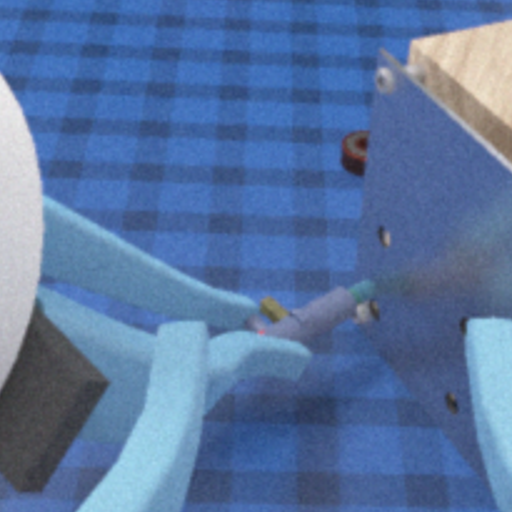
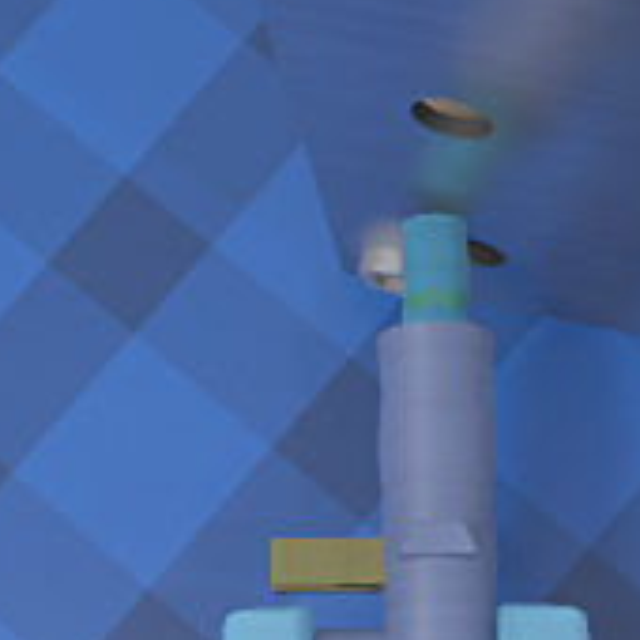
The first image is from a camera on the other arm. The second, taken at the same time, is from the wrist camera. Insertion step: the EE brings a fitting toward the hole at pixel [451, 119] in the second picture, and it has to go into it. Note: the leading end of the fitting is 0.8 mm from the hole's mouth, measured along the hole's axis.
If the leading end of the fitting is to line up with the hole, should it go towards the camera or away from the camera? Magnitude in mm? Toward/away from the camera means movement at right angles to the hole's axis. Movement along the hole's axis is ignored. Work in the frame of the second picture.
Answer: 19.4 mm towards

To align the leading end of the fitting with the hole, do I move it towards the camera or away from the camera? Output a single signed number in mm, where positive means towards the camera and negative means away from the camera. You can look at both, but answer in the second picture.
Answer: 19.4

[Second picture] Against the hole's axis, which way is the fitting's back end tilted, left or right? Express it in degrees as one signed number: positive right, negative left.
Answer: 15

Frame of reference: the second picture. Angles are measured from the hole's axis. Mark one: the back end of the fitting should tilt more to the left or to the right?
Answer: left
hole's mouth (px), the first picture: [383, 236]
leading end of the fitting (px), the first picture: [369, 288]
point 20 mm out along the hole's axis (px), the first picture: [317, 255]
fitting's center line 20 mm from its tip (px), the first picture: [317, 318]
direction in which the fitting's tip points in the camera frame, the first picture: [0.73, -0.44, 0.52]
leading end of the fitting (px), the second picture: [434, 225]
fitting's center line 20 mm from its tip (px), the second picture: [437, 466]
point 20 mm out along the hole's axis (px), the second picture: [383, 383]
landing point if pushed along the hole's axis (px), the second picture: [436, 215]
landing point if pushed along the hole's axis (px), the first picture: [372, 287]

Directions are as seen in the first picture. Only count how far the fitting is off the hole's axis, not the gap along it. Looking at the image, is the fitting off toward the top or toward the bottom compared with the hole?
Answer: It's off toward the bottom of the image.

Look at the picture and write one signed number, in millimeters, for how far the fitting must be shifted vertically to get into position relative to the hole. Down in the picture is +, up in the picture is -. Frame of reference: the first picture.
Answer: -12.4 mm
